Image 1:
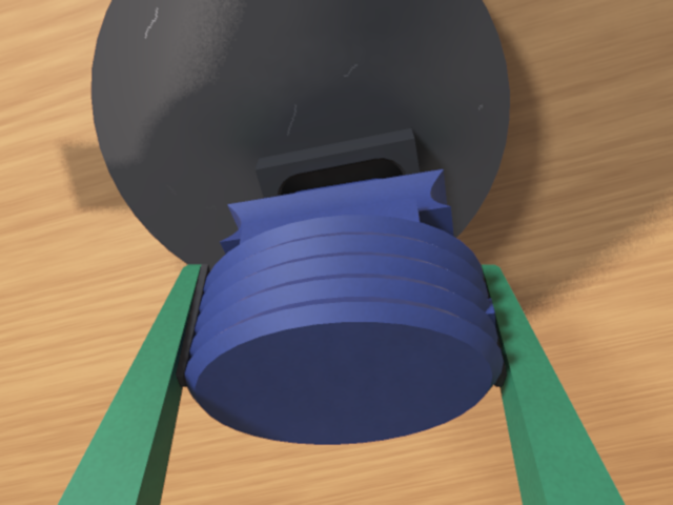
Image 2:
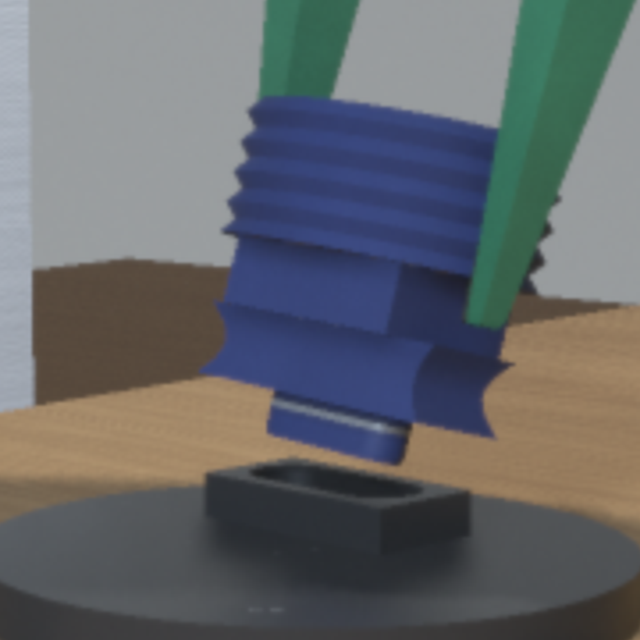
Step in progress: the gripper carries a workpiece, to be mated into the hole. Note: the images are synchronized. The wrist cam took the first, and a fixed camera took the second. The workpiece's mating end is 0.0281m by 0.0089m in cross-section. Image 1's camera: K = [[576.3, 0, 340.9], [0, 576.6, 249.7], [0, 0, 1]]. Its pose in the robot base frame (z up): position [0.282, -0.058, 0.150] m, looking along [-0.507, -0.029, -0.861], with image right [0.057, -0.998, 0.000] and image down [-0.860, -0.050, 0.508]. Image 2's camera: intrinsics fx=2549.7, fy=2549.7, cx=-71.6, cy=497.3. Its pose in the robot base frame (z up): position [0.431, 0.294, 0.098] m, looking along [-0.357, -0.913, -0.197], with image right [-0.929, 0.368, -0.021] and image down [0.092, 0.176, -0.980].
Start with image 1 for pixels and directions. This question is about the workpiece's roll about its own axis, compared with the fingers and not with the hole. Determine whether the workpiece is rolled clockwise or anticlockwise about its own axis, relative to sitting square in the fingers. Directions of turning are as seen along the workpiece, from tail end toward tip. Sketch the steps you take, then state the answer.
Across its tip, its midline runs from (289, 206) to (394, 189)
Square in the fingers, that would run from (287, 198) to (394, 198)
So it's rolled about 12° anticlockwise
So: Anticlockwise

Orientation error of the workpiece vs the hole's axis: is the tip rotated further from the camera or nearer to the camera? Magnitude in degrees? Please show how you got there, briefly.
If it were straight, the workpiece would be seen about 25° from end-on
It's seen about 40° from end-on
Its tail end leans 40 - 25 = 15° further from the camera, so its tip points nearer to the camera
So: Nearer, 15 deg

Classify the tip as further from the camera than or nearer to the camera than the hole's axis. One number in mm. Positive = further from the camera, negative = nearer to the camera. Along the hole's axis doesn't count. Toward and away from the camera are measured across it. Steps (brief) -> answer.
Image 1: tip at (341, 198), hole at (342, 192)
Image 2: tip at (332, 449), hole at (334, 480)
Let g be the gap along the axis, d the offset away from image 1's camera, and s the offset to the right in image 1
s ≈ -0.2 mm
In image 1 it looks 1.5 mm out along the axis: 0.42 g + 0.91 d = 1.5
In image 2 it looks 5.0 mm out along the axis: 0.98 g + 0.11 d + 0.16 s = 5.0
Solving: g = 5.2 mm, d = -0.8 mm
So: -0.8
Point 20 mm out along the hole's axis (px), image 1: (342, 229)
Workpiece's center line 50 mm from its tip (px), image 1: (341, 374)
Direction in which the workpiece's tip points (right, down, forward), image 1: [0.00, -0.71, 0.70]
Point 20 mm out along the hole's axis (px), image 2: (336, 359)
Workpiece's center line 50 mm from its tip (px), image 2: (401, 146)
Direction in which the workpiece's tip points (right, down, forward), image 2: [-0.21, 0.97, 0.09]
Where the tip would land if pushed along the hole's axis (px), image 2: (331, 481)
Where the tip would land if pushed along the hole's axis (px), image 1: (341, 189)
